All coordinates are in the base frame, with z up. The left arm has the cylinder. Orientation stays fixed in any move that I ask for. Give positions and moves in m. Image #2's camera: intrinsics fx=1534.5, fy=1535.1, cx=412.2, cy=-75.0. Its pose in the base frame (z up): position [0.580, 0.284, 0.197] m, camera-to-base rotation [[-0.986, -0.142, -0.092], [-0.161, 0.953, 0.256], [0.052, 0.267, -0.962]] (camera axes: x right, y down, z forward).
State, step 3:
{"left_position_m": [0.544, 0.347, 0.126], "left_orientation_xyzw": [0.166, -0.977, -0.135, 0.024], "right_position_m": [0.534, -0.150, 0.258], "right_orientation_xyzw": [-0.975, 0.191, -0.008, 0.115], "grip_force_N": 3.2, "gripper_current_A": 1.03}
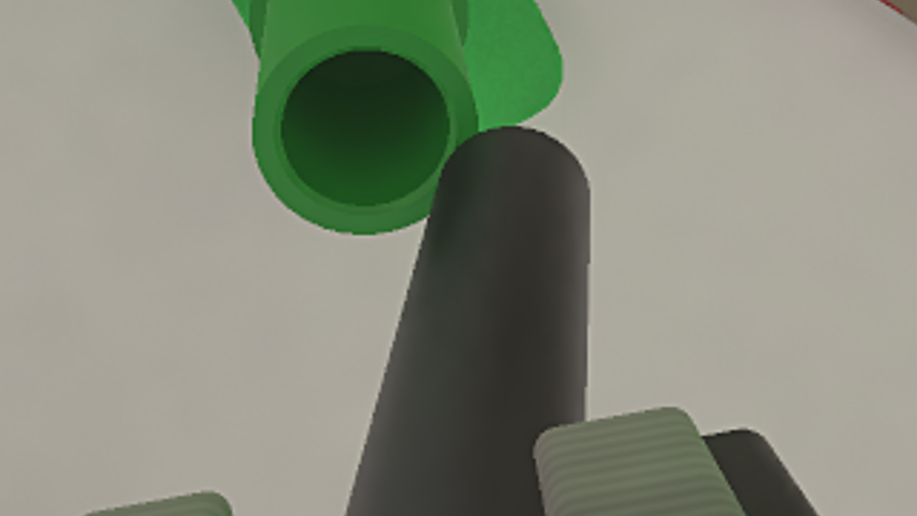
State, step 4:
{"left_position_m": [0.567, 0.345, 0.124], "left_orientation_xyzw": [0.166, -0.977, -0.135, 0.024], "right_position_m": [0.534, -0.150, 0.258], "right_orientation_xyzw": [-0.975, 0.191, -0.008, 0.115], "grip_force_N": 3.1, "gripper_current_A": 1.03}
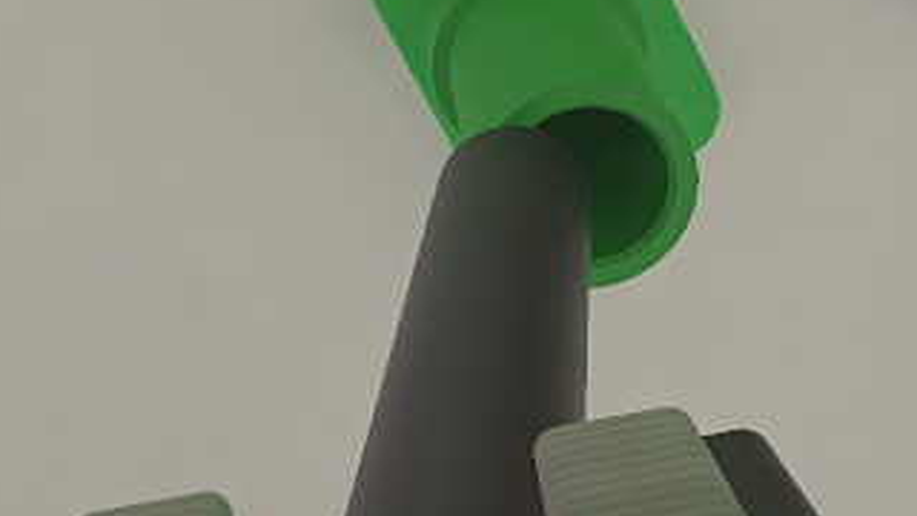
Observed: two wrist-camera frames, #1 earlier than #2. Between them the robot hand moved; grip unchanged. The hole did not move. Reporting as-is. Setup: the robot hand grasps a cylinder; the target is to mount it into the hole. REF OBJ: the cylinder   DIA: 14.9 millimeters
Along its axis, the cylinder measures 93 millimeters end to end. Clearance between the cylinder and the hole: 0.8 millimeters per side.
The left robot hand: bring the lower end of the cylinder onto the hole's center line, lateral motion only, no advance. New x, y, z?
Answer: [0.560, 0.344, 0.124]
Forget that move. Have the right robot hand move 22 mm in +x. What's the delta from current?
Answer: [0.022, 0.000, 0.000]
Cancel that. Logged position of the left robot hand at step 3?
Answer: [0.544, 0.347, 0.126]
